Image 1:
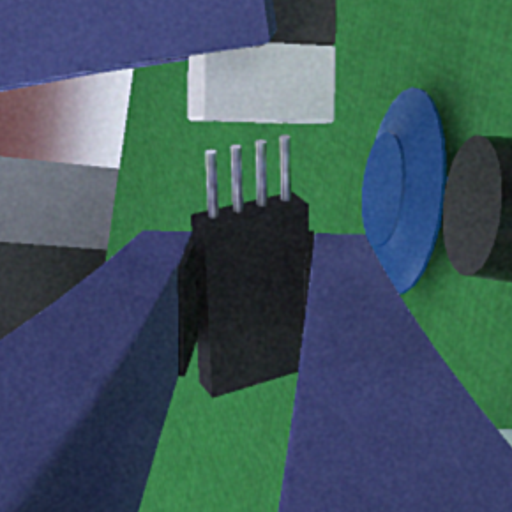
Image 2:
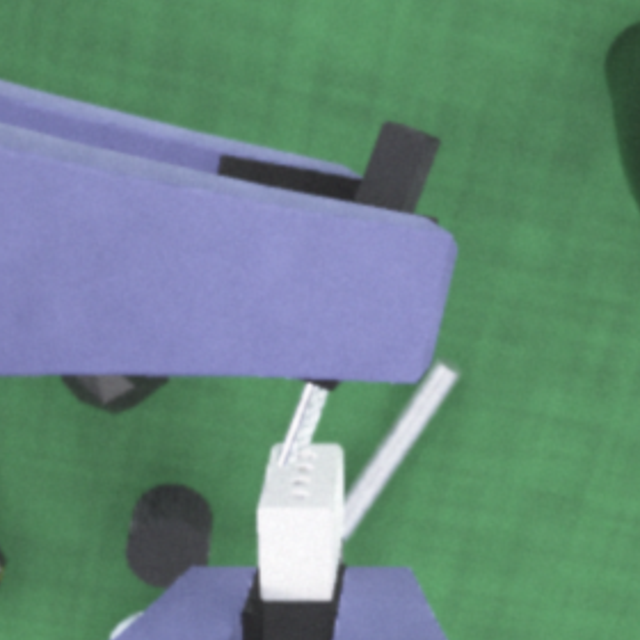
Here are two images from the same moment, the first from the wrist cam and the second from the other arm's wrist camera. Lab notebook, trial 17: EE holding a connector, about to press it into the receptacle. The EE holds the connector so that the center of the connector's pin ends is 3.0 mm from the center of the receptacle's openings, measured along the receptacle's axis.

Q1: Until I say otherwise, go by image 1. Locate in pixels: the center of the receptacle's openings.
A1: [261, 121]
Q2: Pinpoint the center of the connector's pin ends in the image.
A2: [248, 144]
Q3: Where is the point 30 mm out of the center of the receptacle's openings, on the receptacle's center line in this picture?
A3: [257, 351]
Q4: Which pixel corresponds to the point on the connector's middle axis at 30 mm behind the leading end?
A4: [254, 345]
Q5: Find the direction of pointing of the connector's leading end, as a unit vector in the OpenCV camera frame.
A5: [0.02, -0.93, -0.37]
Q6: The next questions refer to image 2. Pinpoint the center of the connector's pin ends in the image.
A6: [291, 455]
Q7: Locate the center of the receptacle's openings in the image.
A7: [301, 474]
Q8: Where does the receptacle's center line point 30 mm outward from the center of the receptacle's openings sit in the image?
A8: [295, 189]
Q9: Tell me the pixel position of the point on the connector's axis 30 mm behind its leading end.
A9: [396, 178]
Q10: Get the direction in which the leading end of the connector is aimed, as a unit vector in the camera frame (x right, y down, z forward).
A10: [-0.37, 0.91, 0.19]
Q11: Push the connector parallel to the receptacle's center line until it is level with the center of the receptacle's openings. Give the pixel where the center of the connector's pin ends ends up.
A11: [292, 482]
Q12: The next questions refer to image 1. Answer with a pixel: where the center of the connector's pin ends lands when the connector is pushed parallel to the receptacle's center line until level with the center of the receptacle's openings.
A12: [248, 121]
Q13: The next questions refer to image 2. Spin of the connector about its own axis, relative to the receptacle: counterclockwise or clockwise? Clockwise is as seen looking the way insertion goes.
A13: clockwise
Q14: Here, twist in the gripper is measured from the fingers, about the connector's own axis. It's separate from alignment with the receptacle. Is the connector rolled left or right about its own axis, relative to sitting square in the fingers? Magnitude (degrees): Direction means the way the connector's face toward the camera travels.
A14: left, 29.7°
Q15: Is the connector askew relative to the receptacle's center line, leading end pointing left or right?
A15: left
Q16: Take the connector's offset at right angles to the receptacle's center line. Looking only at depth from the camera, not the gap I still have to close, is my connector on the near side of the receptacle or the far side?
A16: It's on the near side.
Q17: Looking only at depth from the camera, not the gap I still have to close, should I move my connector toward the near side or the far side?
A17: Toward the far side.
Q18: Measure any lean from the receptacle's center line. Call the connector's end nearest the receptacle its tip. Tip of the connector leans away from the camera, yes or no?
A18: No
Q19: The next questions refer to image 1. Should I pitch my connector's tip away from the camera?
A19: Yes.
